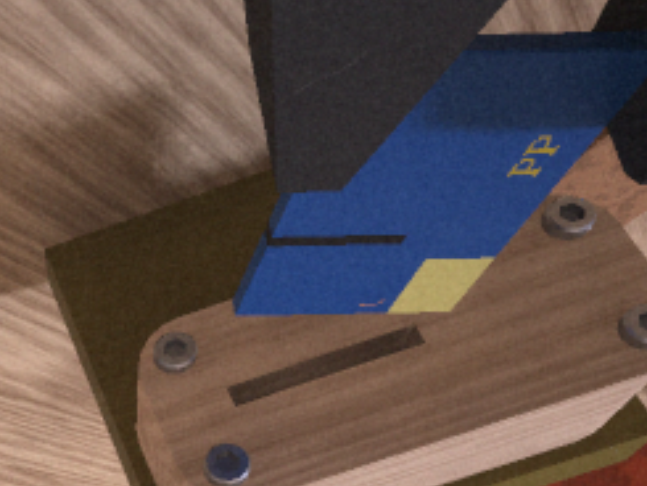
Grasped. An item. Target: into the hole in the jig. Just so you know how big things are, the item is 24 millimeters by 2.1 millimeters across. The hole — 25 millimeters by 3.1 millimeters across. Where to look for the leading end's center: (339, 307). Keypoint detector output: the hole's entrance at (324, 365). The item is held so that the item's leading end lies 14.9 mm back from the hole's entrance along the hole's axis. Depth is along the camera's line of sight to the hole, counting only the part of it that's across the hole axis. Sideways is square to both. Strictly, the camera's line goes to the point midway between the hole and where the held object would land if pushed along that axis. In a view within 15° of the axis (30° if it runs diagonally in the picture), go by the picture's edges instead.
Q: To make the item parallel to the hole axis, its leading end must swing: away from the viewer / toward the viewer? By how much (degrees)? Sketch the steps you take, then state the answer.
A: Leading end at (339, 307)
30 mm back along its center line: (496, 65)
If it were straight, that would be at (429, 74)
The difference has a component of 25.3 px away from the viewer
At about 9.9 px/mm, that's 25.3 / 9.9 = 2.6 mm
Its tail end leans asin(2.6 / 30) = 5° that way, so its leading end points toward the viewer
So: Away, 5°
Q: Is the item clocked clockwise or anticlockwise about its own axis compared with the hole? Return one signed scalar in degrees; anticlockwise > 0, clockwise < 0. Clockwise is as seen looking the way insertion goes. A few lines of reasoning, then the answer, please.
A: Across its leading end, its midline runs from (233, 309) to (446, 305)
Matched to the hole, that would run from (240, 331) to (437, 283)
So it's rolled about 15° clockwise
So: -15
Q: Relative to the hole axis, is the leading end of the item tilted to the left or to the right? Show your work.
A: Leading end at (339, 307)
30 mm back along its center line: (496, 65)
If it were straight, that would be at (429, 74)
The difference has a component of 60.9 px to the right
At about 13.61 px/mm, that's 60.9 / 13.61 = 4.5 mm
Its tail end leans asin(4.5 / 30) = 9° that way, so its leading end points to the left
So: Left
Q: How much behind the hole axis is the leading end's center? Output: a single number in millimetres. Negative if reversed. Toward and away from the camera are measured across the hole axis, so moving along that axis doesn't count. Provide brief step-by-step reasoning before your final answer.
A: Leading end at (339, 307), hole at (324, 365)
Gap along the axis ≈ 14.9 mm
Pushed straight in, it lands at (312, 379)
Its miss has a component of 16.4 px toward the viewer
Scale that way ≈ 6.82 px/mm
Offset = 16.4 / 6.82 = 2.4 mm
So: -2.4
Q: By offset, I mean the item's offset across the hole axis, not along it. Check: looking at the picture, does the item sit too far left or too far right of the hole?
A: Too far left
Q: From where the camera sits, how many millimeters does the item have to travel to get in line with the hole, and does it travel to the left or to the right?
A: 0.8 mm, to the right
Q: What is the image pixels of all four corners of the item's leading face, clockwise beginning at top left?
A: (231, 301), (444, 297), (448, 312), (234, 317)
